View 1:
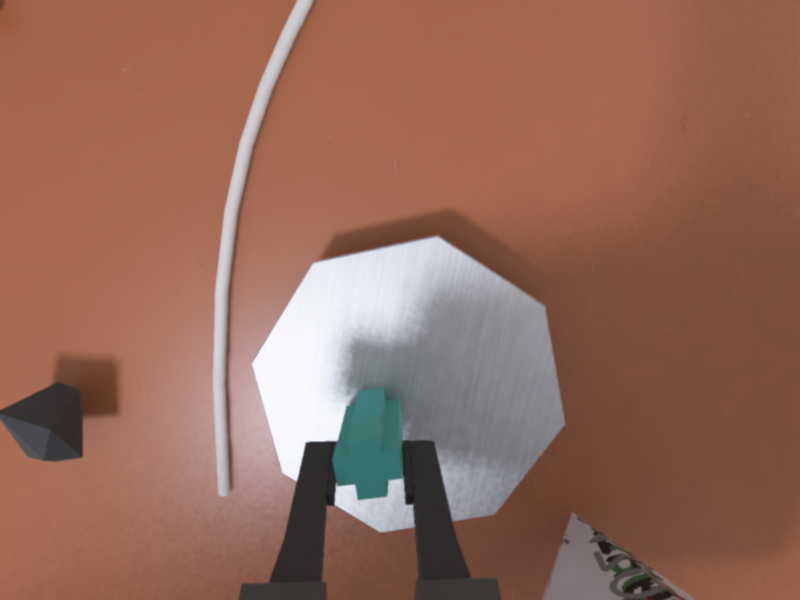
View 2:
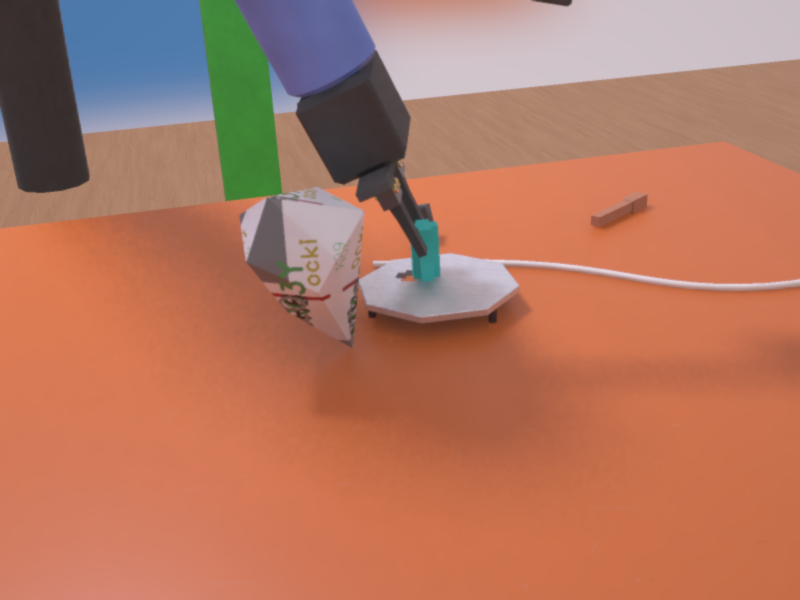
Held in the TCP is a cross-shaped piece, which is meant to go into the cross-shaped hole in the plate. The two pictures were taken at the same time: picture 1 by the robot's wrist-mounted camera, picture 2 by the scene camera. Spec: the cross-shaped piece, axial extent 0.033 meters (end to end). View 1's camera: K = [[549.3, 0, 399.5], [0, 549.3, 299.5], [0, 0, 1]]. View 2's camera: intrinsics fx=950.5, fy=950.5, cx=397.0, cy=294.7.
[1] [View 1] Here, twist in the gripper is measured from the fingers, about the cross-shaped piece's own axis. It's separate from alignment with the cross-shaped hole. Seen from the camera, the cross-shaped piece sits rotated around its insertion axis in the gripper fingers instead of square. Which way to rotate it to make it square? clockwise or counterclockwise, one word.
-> clockwise
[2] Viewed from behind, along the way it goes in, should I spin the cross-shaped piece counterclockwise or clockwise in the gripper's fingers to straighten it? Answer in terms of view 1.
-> clockwise
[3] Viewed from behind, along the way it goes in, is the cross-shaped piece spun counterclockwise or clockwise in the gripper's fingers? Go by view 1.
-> counterclockwise
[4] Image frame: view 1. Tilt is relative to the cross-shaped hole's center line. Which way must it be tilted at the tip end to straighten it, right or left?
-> right
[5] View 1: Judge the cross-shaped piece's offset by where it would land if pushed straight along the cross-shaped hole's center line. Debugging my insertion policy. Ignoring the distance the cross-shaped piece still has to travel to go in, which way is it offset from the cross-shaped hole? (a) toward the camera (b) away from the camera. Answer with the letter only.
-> a
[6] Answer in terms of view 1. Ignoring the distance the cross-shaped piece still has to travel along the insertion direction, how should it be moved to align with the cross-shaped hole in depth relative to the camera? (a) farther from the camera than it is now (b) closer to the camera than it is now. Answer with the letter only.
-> a
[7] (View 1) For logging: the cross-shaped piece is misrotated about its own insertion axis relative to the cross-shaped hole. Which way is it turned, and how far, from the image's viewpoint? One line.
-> counterclockwise 18 degrees
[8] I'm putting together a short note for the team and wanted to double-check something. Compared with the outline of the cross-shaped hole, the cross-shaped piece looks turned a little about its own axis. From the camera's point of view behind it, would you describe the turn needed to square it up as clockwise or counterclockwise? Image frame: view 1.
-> Clockwise
